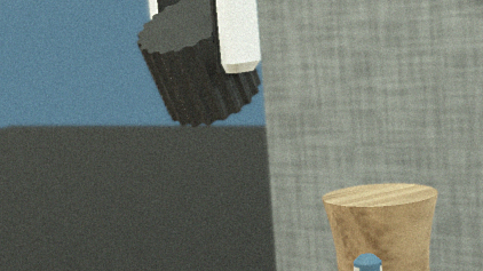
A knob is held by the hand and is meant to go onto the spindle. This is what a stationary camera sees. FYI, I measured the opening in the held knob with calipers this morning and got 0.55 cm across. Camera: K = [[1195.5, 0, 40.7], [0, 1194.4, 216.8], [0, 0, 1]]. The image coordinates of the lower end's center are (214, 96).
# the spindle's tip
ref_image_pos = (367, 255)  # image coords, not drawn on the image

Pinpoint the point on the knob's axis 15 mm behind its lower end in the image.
(190, 39)

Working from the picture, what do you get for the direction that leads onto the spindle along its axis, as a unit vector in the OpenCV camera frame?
[0.11, 0.97, 0.20]

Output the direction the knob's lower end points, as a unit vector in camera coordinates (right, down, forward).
[0.41, 0.73, 0.54]

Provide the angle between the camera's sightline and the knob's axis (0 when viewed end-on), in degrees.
59 deg

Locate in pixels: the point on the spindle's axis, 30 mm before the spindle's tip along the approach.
(357, 97)

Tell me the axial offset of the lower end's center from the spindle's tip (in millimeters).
29.0 mm

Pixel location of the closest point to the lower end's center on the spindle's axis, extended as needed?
(358, 103)

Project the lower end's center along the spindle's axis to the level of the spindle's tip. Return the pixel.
(224, 227)

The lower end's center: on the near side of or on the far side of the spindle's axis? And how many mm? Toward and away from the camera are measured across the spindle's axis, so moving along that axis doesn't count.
Far side, 32.5 mm

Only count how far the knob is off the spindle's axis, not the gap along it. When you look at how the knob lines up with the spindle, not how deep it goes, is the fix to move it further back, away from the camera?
No

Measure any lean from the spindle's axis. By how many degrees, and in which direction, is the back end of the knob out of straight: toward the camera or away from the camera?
27°, toward the camera

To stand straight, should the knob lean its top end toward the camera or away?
away
